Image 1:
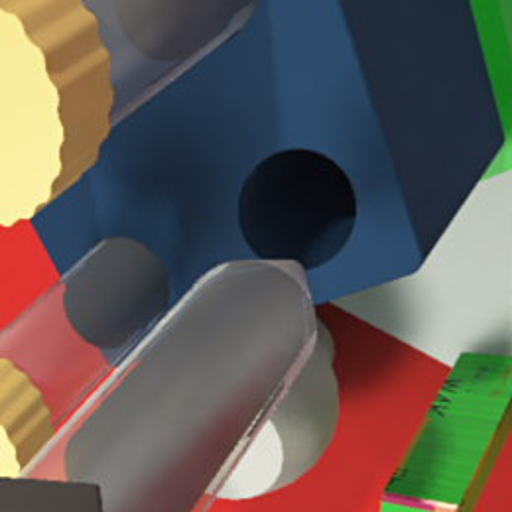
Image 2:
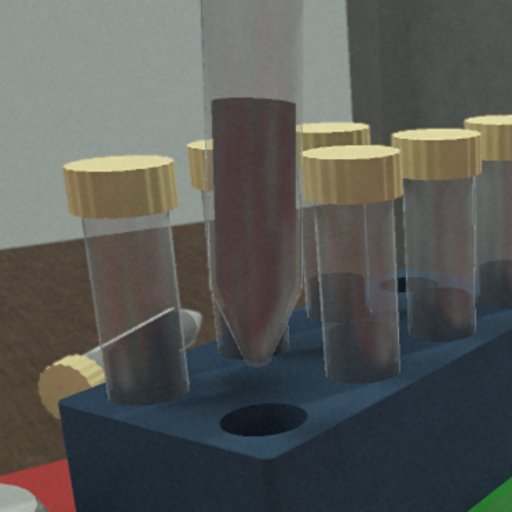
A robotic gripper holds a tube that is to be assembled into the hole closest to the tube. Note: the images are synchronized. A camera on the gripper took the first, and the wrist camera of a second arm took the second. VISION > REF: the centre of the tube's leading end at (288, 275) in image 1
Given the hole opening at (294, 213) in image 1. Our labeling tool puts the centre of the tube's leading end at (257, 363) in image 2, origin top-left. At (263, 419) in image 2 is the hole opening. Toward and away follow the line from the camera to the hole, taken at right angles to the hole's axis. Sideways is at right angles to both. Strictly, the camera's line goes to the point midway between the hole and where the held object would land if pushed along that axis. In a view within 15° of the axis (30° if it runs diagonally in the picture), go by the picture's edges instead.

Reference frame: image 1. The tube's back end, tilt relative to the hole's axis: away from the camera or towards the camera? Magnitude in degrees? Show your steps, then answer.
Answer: Leading end at (288, 275)
50 mm back along its center line: (162, 434)
If it were straight, that would be at (145, 447)
The difference has a component of 19.9 px towards the camera
At about 5.17 px/mm, that's 19.9 / 5.17 = 3.8 mm
Its back end leans asin(3.8 / 50) = 4° that way, so its leading end points away from the camera
=> towards, 4°
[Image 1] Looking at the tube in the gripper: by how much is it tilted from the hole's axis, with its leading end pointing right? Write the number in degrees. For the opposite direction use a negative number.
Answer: -1
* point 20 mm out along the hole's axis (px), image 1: (247, 264)
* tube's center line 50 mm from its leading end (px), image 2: (254, 153)
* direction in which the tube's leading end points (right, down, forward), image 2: [-0.06, 0.94, 0.35]
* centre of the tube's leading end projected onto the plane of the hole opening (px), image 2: (263, 429)
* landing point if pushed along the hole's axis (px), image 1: (327, 229)
